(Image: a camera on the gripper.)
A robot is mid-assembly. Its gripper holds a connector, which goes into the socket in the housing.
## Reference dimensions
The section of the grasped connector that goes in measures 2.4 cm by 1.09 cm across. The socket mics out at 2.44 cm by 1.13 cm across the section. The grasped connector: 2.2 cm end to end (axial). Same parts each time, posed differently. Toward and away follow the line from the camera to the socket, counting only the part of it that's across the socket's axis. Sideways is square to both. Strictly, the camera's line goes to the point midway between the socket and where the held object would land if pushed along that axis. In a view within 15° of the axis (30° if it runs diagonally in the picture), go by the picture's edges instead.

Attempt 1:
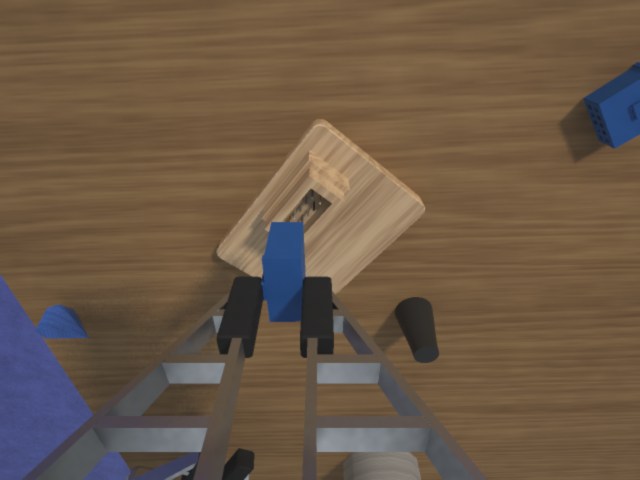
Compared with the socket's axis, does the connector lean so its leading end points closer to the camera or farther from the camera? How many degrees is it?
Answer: 0 degrees
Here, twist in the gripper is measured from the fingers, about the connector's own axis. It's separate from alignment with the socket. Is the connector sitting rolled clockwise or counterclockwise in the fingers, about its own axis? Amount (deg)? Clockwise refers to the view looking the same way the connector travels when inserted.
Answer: 1 degree counterclockwise
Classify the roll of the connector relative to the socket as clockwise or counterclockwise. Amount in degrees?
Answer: 39 degrees counterclockwise
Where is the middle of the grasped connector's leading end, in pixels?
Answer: [289, 250]

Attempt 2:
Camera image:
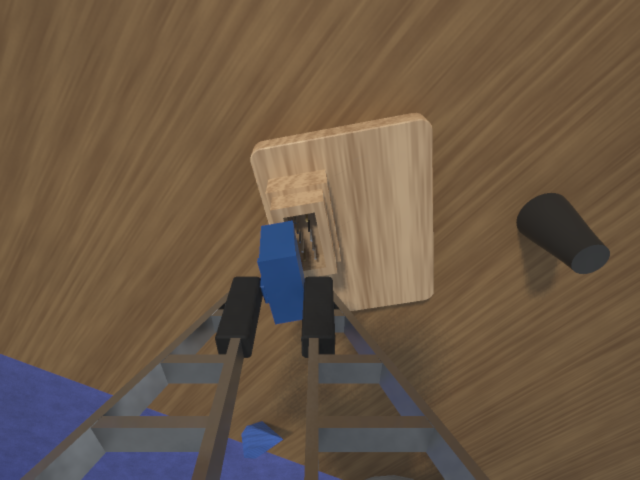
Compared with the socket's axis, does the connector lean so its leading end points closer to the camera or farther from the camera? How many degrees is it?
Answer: 1 degree farther
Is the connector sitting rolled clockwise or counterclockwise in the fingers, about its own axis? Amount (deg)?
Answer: 8 degrees counterclockwise
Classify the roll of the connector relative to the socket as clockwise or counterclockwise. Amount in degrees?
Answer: 2 degrees clockwise
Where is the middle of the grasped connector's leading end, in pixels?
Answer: [283, 251]

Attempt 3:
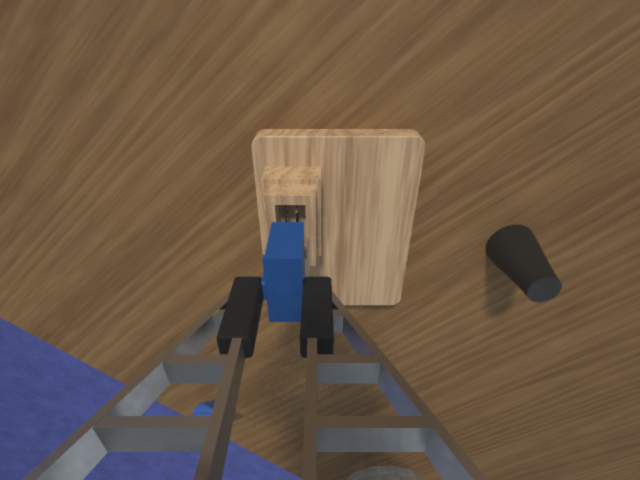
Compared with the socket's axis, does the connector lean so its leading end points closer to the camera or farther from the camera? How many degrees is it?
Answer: 0 degrees
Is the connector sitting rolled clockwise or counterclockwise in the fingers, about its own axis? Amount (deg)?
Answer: 0 degrees
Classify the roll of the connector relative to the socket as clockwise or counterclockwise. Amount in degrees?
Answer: 0 degrees
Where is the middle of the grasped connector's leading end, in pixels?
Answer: [289, 250]

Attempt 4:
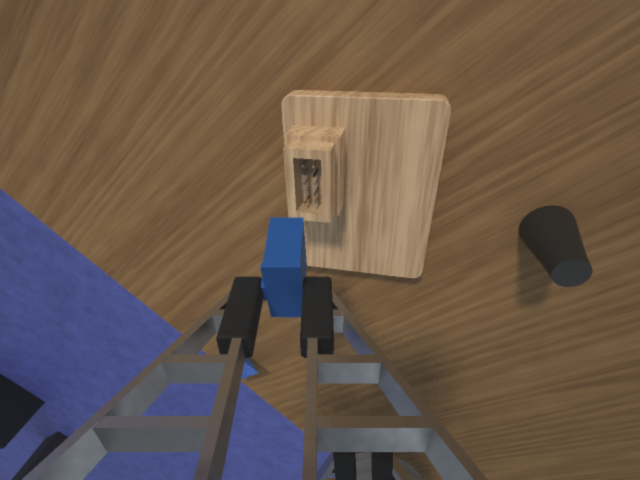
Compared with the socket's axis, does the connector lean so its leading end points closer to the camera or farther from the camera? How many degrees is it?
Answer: 5 degrees closer
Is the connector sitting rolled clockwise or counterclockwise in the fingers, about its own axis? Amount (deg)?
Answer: 1 degree counterclockwise
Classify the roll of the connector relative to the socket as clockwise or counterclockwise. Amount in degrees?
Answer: 1 degree clockwise
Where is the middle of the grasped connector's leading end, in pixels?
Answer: [289, 242]

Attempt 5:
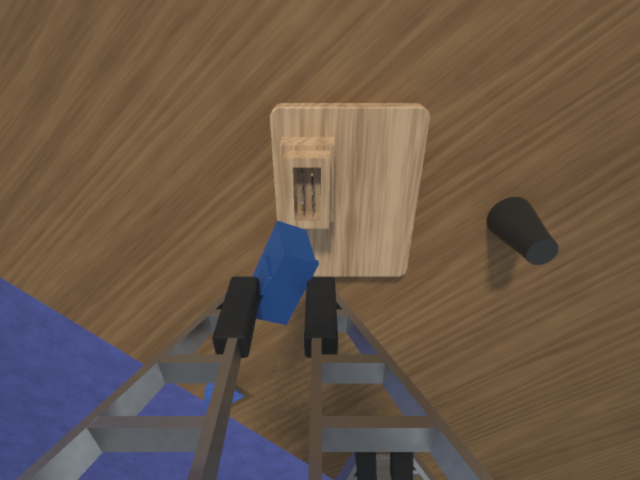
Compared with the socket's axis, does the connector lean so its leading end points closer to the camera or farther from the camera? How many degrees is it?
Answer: 2 degrees farther
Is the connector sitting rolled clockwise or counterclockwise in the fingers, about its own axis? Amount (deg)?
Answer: 25 degrees clockwise
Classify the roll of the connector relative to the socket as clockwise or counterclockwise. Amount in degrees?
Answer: 25 degrees clockwise
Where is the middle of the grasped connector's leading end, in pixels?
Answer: [278, 252]

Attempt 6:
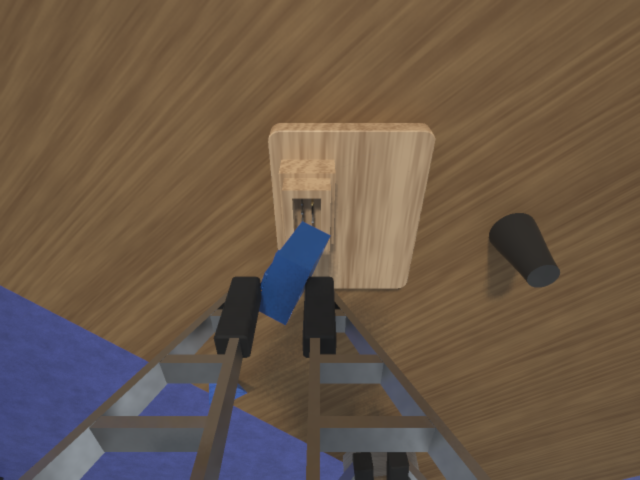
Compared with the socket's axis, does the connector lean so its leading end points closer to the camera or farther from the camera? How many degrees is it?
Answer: 5 degrees farther
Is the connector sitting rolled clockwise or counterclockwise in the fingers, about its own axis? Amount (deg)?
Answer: 21 degrees clockwise
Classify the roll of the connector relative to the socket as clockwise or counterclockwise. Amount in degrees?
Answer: 20 degrees clockwise
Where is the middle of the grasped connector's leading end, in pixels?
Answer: [305, 253]

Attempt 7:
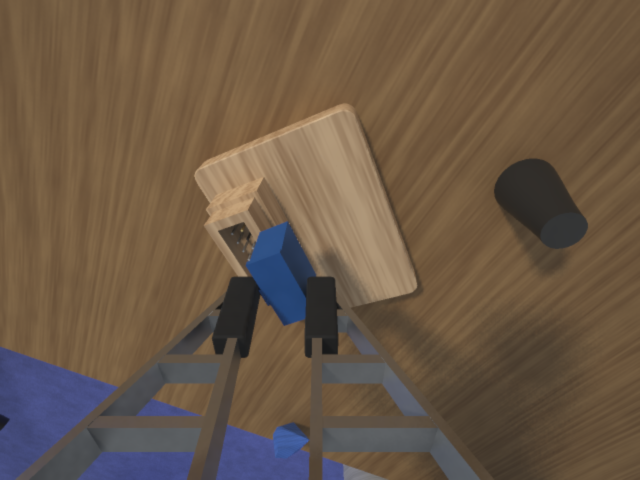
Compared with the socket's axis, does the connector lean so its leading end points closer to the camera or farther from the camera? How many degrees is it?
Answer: 6 degrees farther
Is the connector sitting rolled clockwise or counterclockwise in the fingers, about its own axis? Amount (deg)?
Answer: 24 degrees counterclockwise
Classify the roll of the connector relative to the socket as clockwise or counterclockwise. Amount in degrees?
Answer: 1 degree counterclockwise
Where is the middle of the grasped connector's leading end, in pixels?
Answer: [288, 253]

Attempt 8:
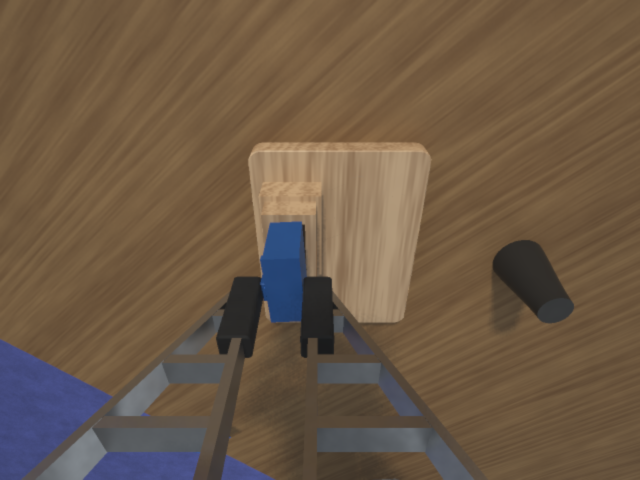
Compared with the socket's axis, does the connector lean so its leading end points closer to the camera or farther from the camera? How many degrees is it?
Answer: 0 degrees
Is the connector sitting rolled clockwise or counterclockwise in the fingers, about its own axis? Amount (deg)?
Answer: 3 degrees counterclockwise
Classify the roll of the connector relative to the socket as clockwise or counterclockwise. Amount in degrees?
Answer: 3 degrees counterclockwise
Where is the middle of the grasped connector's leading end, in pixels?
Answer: [289, 250]
